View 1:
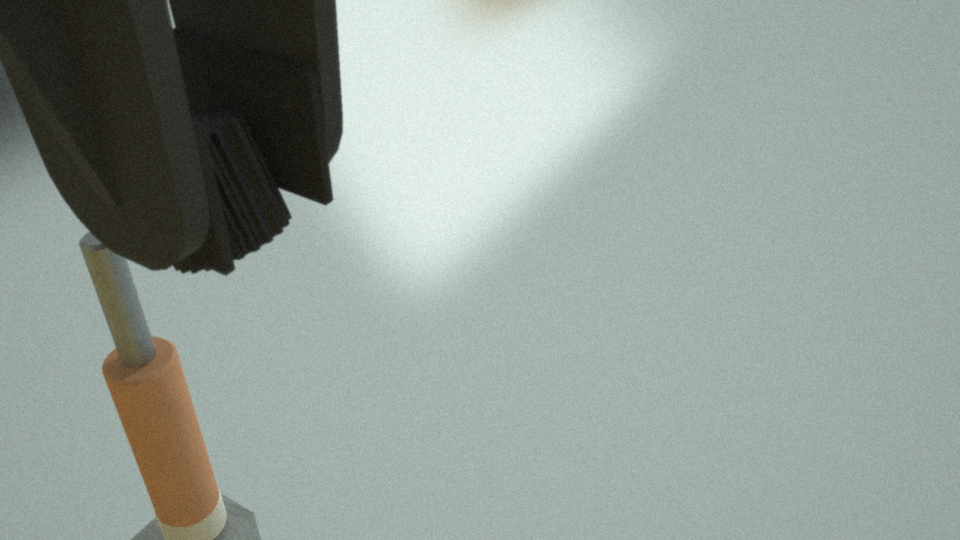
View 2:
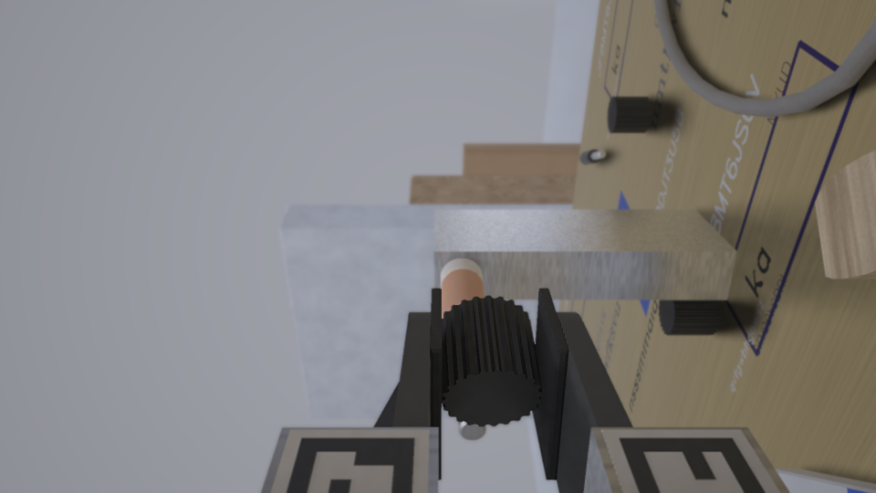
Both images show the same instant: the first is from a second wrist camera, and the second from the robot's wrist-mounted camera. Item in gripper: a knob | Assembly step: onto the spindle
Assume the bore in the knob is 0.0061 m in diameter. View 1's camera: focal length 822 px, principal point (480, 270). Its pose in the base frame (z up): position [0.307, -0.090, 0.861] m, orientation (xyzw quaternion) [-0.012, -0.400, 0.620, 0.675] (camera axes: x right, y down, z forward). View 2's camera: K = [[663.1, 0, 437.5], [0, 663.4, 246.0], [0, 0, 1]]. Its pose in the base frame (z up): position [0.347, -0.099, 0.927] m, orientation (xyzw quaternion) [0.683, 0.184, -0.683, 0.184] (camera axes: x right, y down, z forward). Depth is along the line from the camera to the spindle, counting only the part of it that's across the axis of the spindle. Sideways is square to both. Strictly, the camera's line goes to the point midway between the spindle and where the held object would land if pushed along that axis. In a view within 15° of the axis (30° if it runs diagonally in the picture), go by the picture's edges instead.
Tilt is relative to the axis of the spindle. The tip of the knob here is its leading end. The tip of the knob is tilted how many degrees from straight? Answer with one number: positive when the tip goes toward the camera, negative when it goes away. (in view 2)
+20°
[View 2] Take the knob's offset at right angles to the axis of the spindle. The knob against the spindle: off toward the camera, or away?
toward the camera
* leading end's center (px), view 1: (233, 240)
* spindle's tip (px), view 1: (98, 236)
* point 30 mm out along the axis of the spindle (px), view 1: (35, 50)
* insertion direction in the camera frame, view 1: [0.00, 0.80, 0.60]
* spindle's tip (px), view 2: (472, 431)
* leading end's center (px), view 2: (484, 326)
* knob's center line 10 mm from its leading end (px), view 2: (489, 374)
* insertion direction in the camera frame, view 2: [0.00, -0.41, 0.91]
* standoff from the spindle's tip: 11.7 mm
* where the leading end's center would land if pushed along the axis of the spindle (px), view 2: (480, 294)
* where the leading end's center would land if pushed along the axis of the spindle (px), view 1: (248, 310)
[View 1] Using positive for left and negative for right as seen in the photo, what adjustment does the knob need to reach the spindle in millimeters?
+17.0 mm
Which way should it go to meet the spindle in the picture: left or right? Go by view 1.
Left
